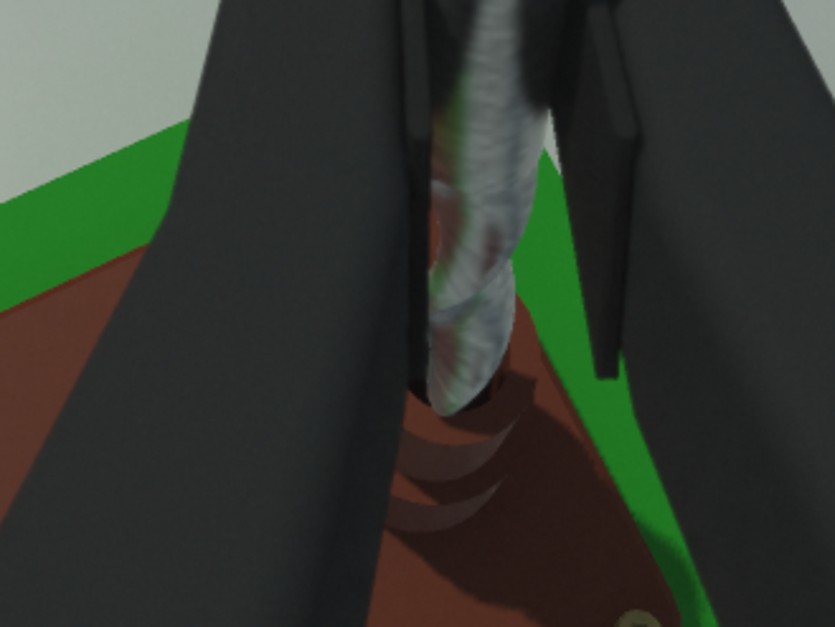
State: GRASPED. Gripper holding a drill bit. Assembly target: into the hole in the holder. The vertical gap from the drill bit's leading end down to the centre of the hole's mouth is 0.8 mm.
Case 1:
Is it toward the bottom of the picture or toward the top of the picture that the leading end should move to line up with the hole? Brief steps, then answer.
Leading end at x=452, y=364, hole at x=452, y=350
Gap along the axis ≈ 0.8 mm
Pushed straight in, it lands at x=451, y=366
Its miss has a component of 16.1 px toward the bottom of the picture
Scale that way ≈ 12.47 px/mm
Offset = 16.1 / 12.47 = 1.3 mm
So: Up

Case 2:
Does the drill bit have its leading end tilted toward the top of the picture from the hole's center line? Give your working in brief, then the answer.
Leading end at x=452, y=364
50 mm back along its center line: x=486, y=49
If it were straight, that would be at x=532, y=180
The difference has a component of 134.4 px toward the top of the picture
At about 16.18 px/mm, that's 134.4 / 16.18 = 8.3 mm
Its top leans asin(8.3 / 50) = 10° that way, so its leading end points toward the bottom of the picture
So: No
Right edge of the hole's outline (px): x=510, y=351
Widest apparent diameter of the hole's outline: 122 px
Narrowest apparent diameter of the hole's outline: 115 px
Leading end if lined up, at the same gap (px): x=453, y=348
